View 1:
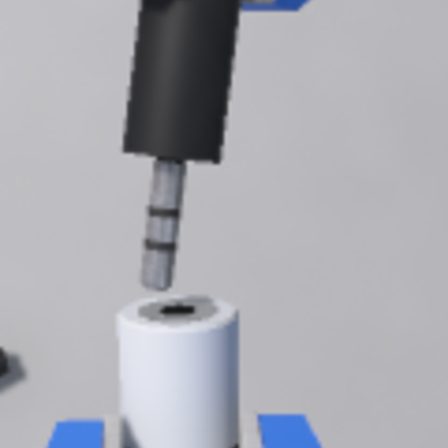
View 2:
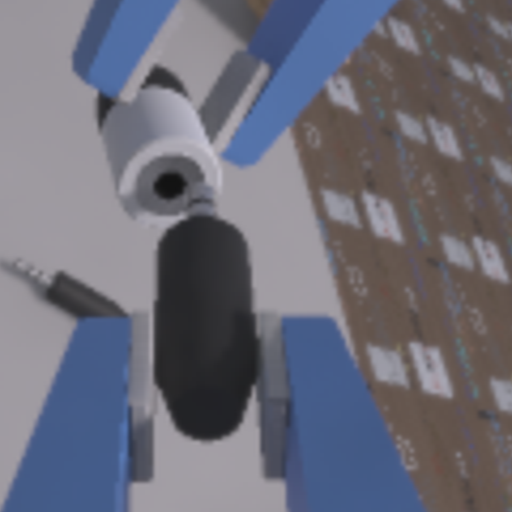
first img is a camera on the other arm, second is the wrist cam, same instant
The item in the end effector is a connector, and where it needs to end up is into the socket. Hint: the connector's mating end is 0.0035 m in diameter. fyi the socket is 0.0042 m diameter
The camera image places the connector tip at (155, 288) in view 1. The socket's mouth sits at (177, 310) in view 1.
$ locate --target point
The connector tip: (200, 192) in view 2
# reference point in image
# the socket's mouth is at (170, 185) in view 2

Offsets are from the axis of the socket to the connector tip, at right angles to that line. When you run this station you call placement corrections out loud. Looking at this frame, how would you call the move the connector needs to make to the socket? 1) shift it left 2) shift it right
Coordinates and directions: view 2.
1
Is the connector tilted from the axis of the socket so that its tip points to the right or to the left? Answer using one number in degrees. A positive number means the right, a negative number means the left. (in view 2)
10
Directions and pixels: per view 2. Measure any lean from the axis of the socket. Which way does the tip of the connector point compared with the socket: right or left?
Right
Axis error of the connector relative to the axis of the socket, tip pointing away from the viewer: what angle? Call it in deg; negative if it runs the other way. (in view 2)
3
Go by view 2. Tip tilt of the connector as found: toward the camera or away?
As found, the tip is tilted 3° away from the camera.
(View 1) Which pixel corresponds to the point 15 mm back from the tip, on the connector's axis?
(172, 147)
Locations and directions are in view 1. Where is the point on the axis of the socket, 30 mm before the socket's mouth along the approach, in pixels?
(170, 32)
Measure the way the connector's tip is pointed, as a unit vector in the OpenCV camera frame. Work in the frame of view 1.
[-0.12, 0.96, 0.24]
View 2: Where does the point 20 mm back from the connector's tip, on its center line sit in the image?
(203, 285)
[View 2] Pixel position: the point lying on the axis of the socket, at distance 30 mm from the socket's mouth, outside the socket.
(220, 327)
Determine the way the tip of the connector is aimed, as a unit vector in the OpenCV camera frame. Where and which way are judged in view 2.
[-0.01, -0.57, 0.82]
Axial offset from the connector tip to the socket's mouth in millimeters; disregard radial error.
3.2 mm
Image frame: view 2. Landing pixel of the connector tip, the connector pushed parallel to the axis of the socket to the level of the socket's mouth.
(195, 180)
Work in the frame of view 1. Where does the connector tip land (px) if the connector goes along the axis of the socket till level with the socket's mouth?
(156, 317)
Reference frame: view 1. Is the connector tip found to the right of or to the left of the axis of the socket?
Left
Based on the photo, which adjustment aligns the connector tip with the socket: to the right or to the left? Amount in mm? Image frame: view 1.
2.4 mm right
